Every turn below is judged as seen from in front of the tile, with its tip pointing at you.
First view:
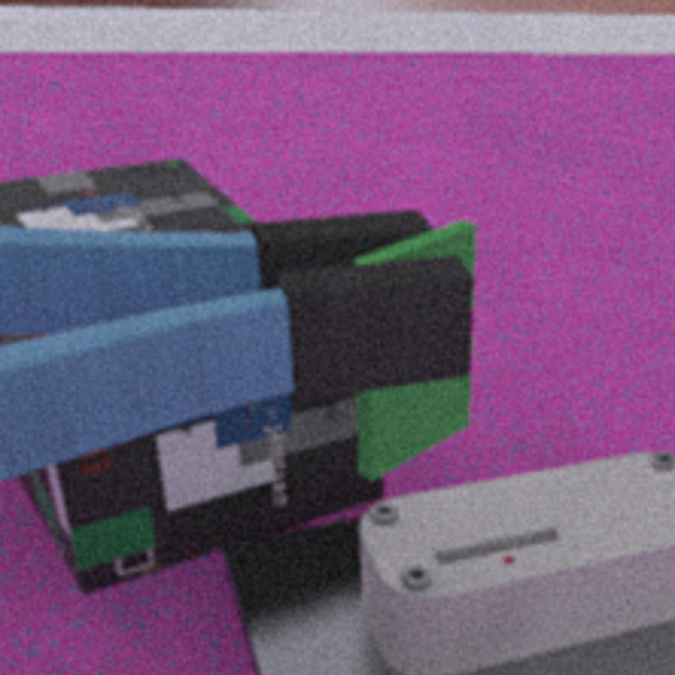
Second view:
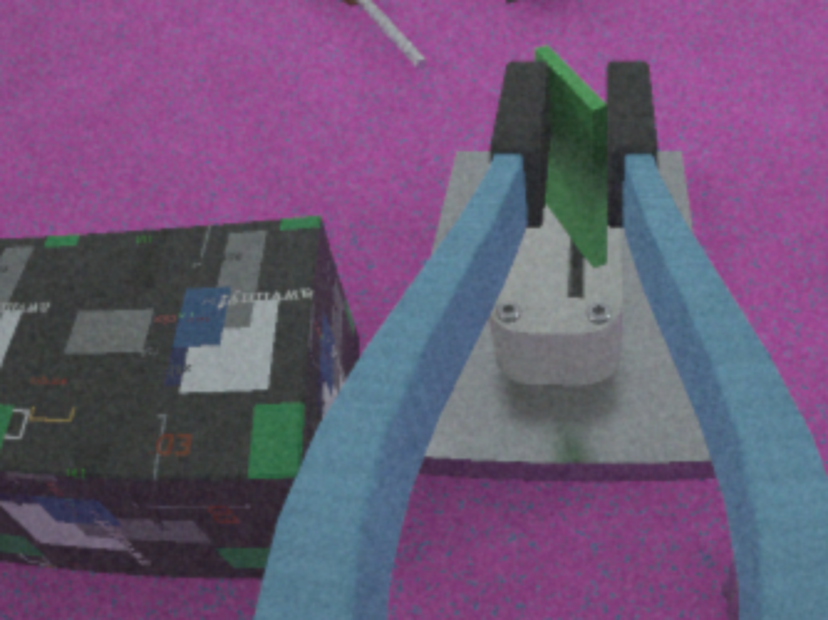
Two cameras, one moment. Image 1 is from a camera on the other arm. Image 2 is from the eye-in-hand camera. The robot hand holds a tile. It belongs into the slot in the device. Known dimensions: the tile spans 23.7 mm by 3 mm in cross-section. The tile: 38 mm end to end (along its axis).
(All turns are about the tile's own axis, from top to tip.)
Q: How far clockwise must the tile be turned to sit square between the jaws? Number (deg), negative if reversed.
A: -28

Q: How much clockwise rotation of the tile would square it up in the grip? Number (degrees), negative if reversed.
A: -28
